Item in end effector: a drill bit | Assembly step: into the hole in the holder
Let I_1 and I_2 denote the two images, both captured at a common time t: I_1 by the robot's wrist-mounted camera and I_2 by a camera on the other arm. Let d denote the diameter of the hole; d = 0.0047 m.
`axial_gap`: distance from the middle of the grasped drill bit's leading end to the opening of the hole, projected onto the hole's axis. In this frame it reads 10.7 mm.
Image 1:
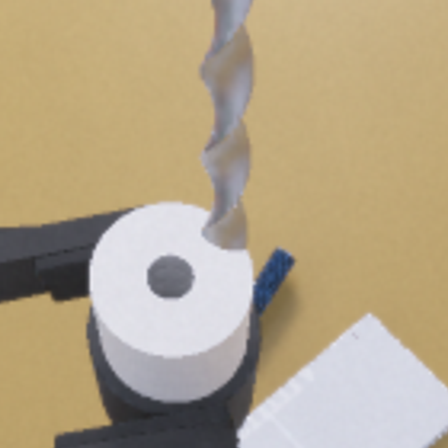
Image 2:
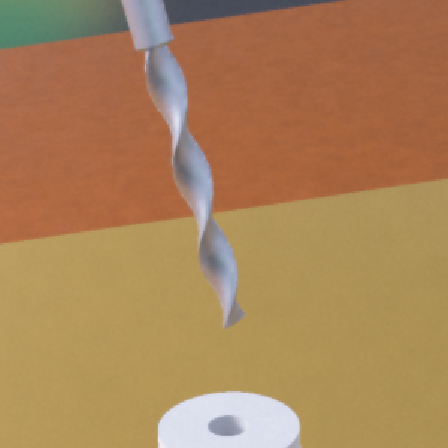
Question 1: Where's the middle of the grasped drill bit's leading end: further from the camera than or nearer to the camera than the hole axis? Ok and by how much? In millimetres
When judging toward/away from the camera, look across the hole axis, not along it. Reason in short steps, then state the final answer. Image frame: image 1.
Image 1: leading end at (224, 240), hole at (170, 277)
Image 2: leading end at (233, 319), hole at (228, 425)
Let g be the gap along the axis, d the offset away from image 1's camera, and s the offset to the right in image 1
s ≈ 4.9 mm
In image 1 it looks 3.1 mm out along the axis: 0.36 g + 0.93 d - 0.05 s = 3.1
In image 2 it looks 11.7 mm out along the axis: 0.87 g + 0.08 d + 0.49 s = 11.7
Solving: g = 10.7 mm, d = -0.6 mm
So: 0.6 mm nearer
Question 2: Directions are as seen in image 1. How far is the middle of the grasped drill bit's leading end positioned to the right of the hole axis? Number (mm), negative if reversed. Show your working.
Leading end at (224, 240), hole at (170, 277)
Gap along the axis ≈ 10.7 mm
Pushed straight in, it lands at (221, 284)
Its miss has a component of 51.5 px to the right
Scale that way ≈ 10.44 px/mm
Offset = 51.5 / 10.44 = 4.9 mm
So: +4.9
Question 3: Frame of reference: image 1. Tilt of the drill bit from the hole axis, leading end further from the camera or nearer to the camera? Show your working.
Leading end at (224, 240)
20 mm back along its center line: (226, 88)
If it were straight, that would be at (230, 133)
The difference has a component of 47.6 px further from the camera
At about 11.61 px/mm, that's 47.6 / 11.61 = 4.1 mm
Its back end leans asin(4.1 / 20) = 12° that way, so its leading end points nearer to the camera
So: Nearer
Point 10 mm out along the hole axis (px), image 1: (168, 236)
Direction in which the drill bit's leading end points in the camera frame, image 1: [0.13, 0.67, 0.73]
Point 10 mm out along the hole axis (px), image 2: (222, 343)
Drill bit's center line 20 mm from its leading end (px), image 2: (186, 154)
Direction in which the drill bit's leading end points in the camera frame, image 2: [0.28, 0.93, 0.23]
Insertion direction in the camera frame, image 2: [0.08, 0.96, 0.27]
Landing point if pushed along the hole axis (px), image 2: (238, 404)
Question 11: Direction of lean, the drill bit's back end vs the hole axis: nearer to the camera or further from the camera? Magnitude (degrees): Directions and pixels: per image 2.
1° further
